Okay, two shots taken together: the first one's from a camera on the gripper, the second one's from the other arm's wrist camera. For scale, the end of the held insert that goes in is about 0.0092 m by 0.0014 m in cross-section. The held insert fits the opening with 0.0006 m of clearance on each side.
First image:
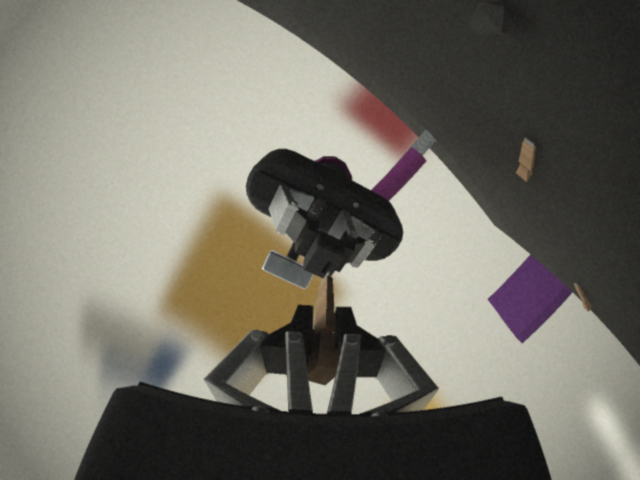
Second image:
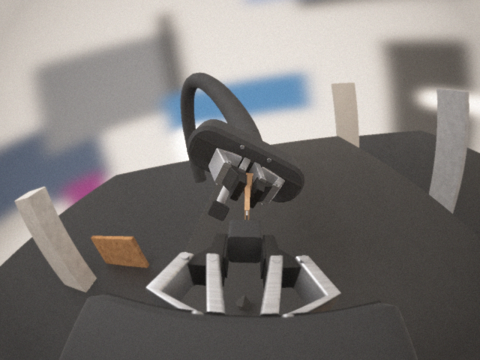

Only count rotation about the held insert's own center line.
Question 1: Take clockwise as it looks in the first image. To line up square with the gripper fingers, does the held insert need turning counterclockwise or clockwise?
counterclockwise
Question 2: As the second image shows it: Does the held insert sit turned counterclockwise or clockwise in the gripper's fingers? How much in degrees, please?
counterclockwise, 26 degrees
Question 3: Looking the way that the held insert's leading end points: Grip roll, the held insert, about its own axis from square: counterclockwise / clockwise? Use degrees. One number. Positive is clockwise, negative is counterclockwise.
26
